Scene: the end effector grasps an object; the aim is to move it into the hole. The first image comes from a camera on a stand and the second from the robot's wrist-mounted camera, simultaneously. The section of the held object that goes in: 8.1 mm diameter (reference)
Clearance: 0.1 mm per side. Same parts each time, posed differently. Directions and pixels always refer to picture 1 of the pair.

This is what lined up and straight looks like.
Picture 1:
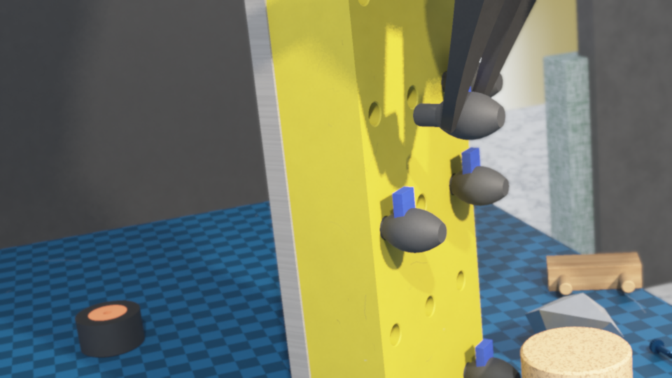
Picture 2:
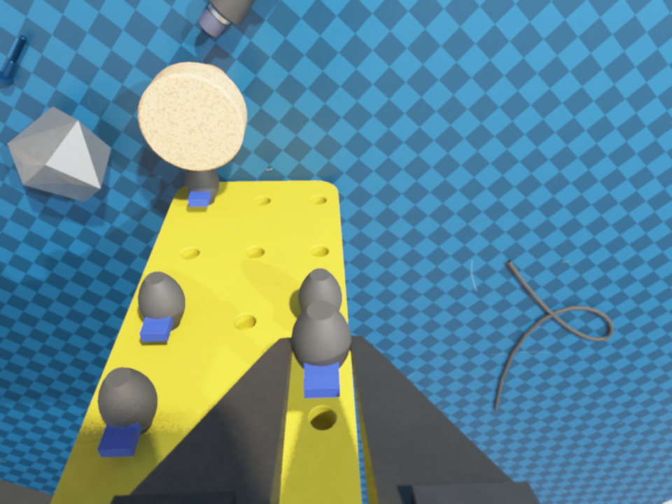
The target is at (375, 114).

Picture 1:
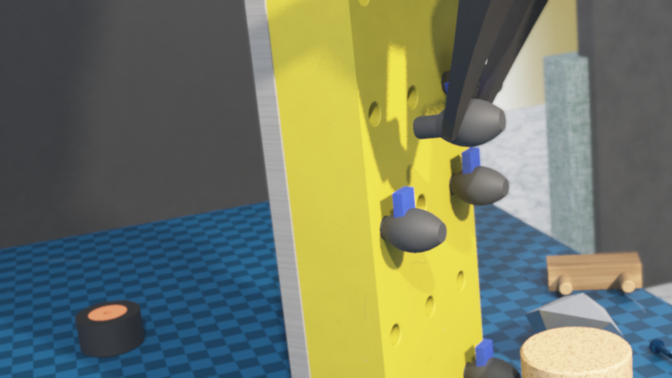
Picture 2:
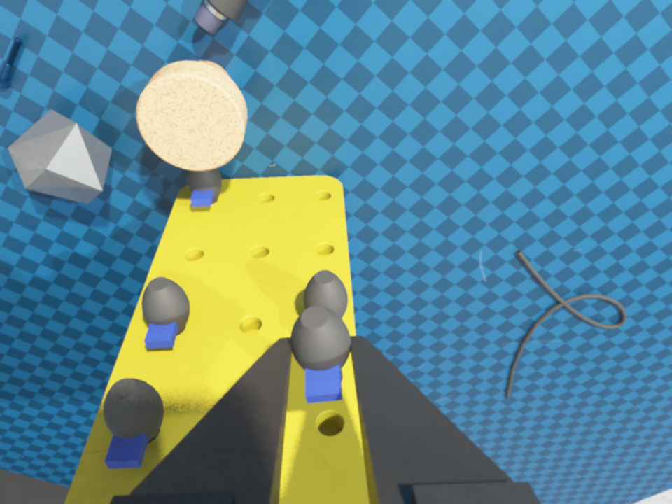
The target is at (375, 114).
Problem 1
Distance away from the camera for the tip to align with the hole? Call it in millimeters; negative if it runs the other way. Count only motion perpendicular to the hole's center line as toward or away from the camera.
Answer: 0

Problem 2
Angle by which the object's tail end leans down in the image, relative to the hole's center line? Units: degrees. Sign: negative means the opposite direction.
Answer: -7

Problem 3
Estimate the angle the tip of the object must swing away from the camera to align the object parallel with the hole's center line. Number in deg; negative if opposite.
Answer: 4
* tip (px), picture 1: (417, 128)
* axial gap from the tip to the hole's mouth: 17 mm

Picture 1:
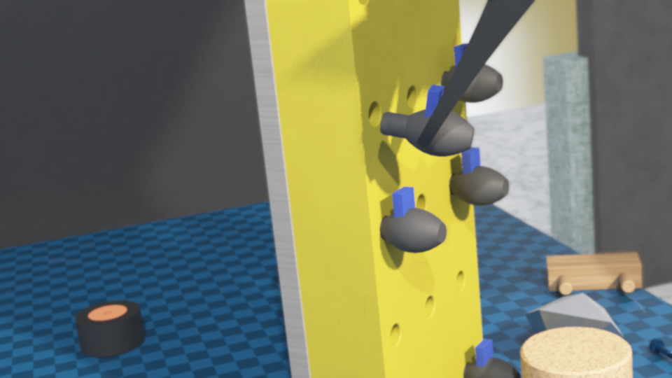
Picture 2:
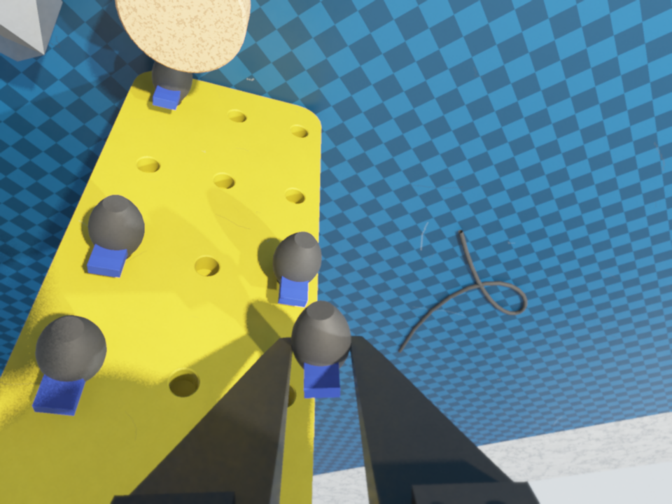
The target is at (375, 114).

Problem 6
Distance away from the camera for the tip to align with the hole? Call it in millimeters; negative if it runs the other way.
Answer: 10

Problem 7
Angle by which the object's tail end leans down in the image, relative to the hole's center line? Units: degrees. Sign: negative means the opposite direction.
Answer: 8

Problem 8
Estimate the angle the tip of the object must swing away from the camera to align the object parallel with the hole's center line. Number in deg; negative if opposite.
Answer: 19
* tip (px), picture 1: (382, 122)
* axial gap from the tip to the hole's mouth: 9 mm
